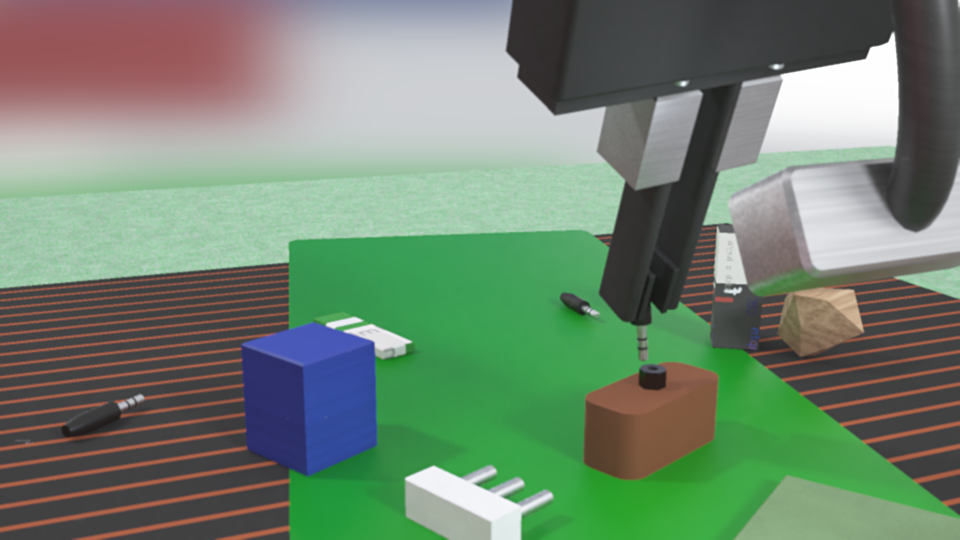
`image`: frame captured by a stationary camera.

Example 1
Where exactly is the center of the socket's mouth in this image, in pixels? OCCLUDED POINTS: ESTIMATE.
(652, 368)
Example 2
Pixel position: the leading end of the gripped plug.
(643, 359)
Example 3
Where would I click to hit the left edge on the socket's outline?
(647, 368)
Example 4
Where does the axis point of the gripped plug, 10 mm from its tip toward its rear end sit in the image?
(641, 333)
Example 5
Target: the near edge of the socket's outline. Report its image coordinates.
(652, 370)
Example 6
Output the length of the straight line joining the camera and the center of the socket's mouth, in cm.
36.2 cm
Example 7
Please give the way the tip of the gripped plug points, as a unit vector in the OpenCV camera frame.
[0.10, 0.95, 0.29]
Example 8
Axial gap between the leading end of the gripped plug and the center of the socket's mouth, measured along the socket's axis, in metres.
0.002 m
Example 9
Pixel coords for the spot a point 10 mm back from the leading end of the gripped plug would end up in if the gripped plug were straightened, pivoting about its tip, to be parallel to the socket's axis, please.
(644, 332)
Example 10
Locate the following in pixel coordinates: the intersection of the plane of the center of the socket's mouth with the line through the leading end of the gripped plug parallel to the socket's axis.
(643, 365)
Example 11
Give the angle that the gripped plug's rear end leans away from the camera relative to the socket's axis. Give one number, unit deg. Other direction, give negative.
-3
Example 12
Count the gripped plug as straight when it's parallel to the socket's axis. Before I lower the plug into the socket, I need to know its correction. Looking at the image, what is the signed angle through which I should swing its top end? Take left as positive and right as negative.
-6°
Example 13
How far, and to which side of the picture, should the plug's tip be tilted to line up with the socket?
6° to the left
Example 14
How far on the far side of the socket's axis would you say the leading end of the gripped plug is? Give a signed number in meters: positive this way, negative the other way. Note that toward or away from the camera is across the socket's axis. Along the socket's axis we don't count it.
0.003
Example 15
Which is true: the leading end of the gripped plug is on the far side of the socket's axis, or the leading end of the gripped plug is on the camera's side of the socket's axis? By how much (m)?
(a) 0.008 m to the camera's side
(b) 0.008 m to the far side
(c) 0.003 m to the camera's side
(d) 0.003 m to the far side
d
